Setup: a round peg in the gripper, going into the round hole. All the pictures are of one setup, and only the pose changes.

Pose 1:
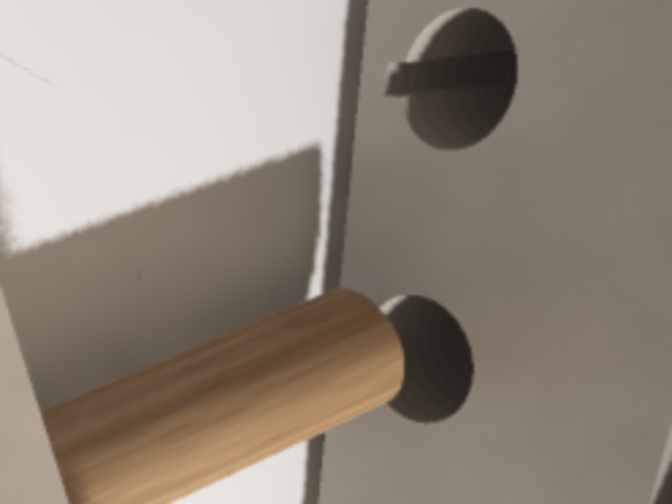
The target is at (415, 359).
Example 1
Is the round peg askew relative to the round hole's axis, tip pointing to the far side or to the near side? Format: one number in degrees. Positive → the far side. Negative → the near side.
-4.6

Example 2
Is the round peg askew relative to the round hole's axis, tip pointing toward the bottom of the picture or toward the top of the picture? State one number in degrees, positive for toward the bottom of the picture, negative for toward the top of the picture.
-8.1
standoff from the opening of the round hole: 6 mm

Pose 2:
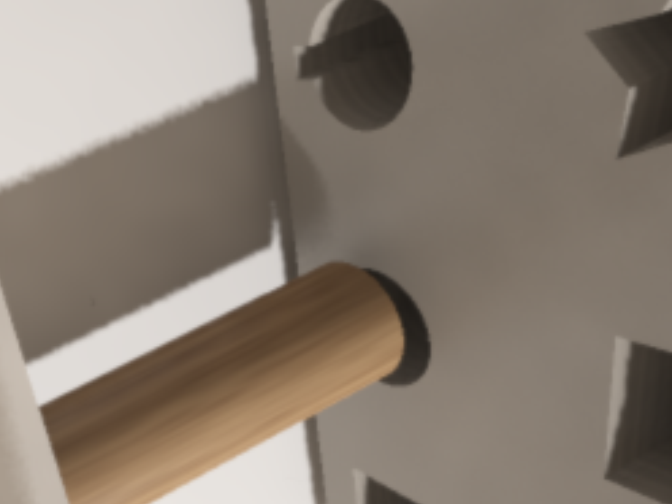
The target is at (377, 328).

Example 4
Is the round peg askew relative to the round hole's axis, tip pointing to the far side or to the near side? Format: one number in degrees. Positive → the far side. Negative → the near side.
0.0

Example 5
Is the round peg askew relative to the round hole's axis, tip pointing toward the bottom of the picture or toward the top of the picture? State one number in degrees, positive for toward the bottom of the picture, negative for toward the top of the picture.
0.0
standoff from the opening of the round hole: 3 mm

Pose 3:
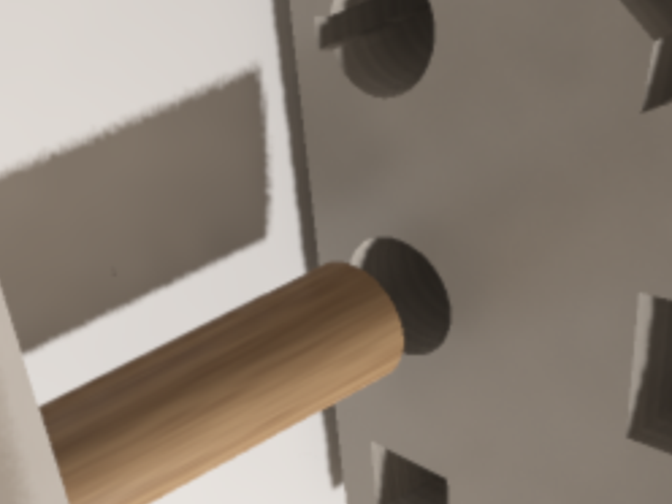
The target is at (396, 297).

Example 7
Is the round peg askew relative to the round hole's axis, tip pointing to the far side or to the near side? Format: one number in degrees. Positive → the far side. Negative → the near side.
0.0

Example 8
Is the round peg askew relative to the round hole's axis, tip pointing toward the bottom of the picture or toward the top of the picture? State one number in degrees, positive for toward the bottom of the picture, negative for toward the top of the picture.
0.0
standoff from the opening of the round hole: 9 mm

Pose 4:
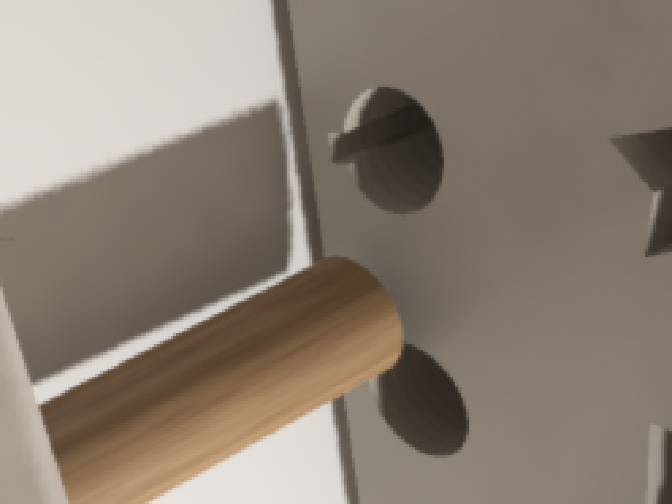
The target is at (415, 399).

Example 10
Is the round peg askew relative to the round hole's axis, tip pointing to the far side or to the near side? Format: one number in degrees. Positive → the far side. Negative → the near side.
+1.2

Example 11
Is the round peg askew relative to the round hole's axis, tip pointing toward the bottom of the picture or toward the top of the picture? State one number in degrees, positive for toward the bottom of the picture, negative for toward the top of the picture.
-1.8
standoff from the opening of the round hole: 6 mm

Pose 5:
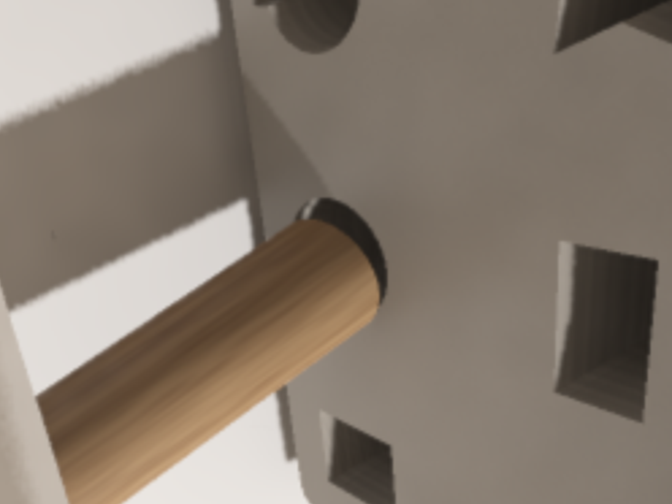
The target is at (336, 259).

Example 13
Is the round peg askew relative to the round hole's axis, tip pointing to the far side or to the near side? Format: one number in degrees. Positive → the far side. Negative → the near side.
+1.3

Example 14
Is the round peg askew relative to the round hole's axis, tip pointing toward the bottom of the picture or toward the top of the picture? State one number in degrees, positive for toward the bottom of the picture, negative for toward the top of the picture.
-7.4
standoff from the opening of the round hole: 2 mm

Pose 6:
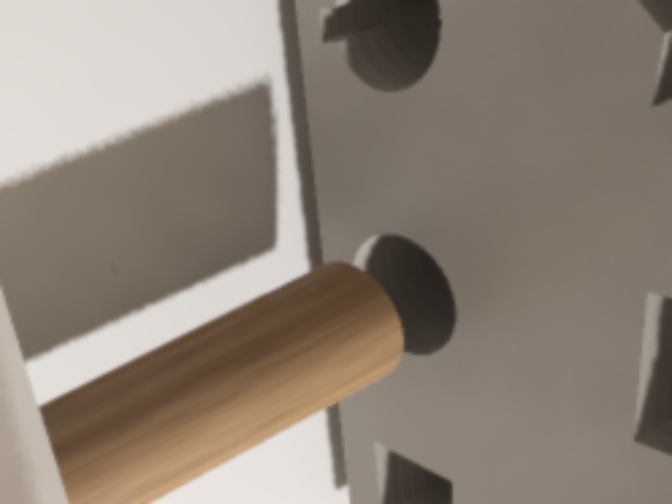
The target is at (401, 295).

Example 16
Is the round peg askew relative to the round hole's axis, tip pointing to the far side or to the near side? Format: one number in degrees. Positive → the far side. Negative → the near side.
+0.7

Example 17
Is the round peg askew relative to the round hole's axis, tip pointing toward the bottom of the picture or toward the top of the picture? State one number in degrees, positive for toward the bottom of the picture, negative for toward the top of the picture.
-0.6
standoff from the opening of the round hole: 8 mm

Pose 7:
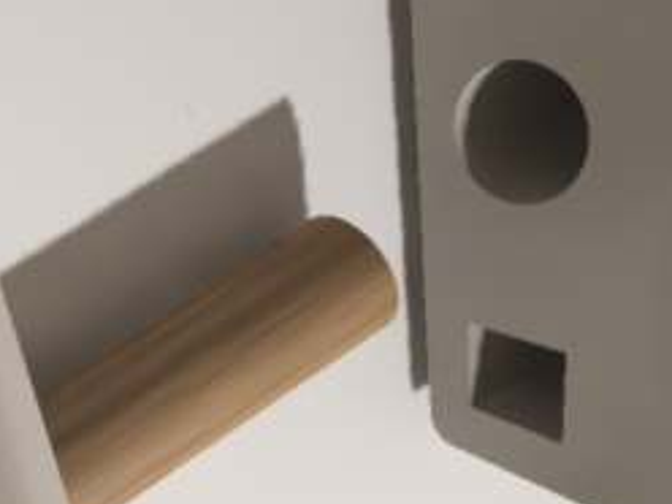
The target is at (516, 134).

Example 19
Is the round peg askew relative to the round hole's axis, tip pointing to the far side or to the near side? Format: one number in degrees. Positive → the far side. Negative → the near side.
-4.0

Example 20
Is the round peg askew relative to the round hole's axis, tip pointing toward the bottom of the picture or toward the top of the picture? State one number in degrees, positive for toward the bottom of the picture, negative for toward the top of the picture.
-6.4
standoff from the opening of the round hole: 21 mm

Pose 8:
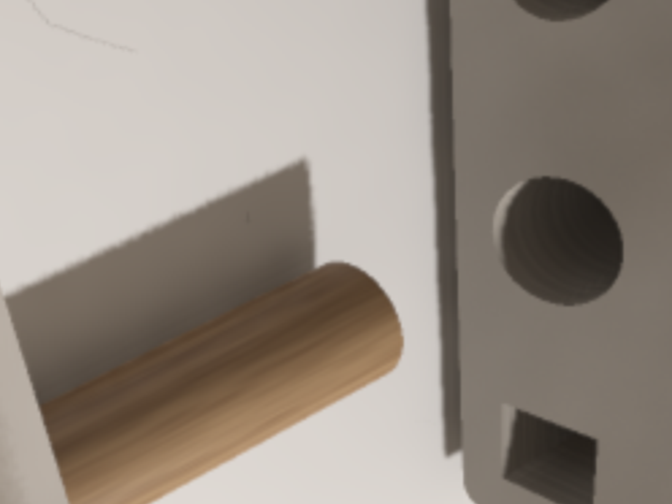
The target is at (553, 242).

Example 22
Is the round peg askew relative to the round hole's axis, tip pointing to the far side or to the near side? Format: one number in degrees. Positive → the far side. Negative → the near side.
0.0

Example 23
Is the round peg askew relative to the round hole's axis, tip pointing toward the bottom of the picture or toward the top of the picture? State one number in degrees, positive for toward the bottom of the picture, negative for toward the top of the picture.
0.0
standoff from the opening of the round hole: 27 mm
